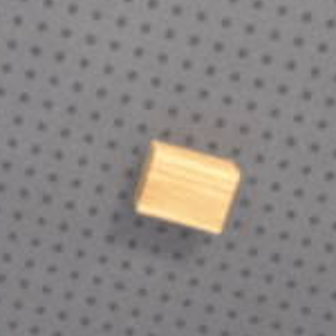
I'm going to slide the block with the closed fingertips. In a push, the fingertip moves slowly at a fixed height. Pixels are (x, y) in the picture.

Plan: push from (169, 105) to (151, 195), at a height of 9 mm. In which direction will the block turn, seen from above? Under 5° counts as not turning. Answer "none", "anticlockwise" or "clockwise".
anticlockwise

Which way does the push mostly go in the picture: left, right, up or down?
down
